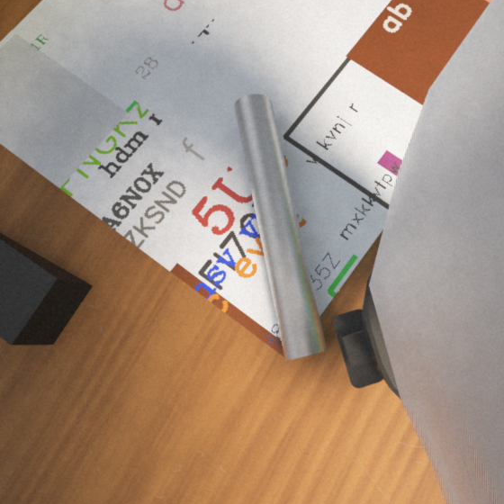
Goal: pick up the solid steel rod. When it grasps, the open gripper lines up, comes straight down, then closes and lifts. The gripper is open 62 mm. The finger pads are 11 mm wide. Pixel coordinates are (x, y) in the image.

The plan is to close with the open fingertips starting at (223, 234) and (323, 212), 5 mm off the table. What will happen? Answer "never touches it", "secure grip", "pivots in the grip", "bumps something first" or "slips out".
secure grip
